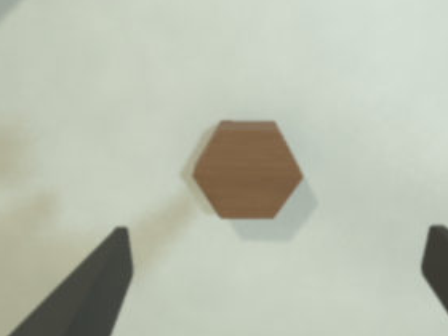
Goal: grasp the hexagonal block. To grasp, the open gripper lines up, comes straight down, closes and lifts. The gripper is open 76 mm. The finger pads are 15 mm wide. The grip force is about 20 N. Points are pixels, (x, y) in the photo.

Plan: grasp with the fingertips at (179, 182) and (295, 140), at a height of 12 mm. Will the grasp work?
Yes.
